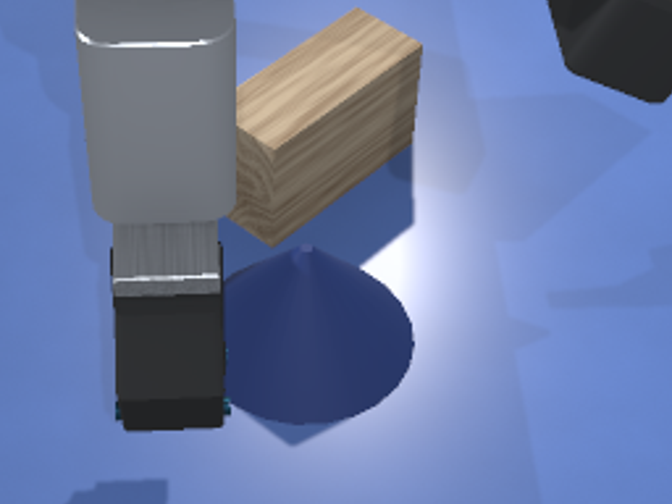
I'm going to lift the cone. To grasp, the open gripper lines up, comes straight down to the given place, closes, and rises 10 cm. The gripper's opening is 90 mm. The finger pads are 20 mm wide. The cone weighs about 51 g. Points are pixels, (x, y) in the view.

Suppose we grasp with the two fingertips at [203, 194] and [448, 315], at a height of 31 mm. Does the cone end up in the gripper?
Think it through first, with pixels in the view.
Way in: clear.
The fingers overlap it by 10 mm from their tips.
They meet a corner or a slope.
That's too steep for friction to hold.
Answer: No.
